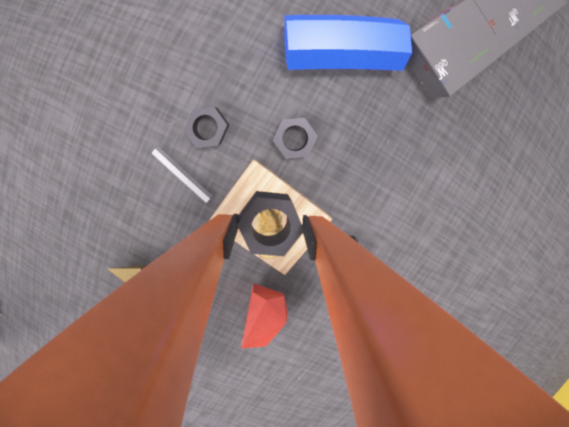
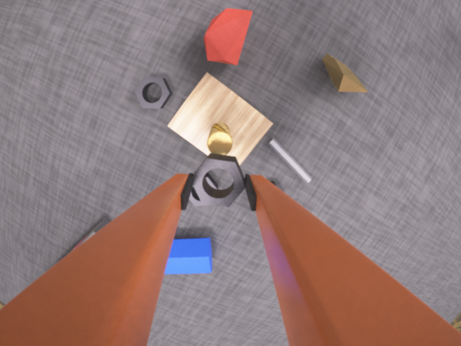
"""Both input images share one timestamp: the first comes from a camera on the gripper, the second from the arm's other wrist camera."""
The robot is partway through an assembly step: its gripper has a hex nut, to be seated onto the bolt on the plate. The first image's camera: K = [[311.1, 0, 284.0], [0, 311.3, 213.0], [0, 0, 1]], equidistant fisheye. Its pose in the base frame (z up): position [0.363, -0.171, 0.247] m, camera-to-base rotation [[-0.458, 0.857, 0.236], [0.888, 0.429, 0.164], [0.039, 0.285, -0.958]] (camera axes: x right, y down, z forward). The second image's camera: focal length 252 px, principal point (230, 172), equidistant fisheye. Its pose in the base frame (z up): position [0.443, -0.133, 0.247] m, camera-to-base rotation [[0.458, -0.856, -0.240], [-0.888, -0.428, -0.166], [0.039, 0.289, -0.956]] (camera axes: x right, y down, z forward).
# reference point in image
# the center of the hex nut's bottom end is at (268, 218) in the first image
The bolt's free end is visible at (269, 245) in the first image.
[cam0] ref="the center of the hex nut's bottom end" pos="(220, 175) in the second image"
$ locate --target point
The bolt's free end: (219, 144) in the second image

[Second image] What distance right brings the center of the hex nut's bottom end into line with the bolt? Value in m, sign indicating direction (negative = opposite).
0.000

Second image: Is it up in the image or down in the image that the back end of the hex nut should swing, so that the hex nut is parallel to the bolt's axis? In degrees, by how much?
0 degrees

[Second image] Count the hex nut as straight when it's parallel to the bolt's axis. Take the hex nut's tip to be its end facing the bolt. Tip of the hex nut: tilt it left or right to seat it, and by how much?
Left by 5°

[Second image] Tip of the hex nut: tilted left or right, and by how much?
Right by 5°

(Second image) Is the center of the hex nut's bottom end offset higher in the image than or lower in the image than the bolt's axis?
lower

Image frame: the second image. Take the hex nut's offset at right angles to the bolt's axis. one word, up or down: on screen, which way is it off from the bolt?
down
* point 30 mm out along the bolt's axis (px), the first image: (269, 272)
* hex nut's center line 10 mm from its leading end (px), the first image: (270, 225)
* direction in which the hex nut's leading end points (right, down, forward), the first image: [-0.12, -0.28, 0.95]
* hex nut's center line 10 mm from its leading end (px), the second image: (218, 181)
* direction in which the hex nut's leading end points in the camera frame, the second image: [0.04, -0.29, 0.96]
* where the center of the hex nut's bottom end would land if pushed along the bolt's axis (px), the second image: (220, 171)
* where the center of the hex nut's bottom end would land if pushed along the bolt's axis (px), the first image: (269, 213)

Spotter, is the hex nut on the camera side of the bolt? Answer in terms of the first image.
Yes
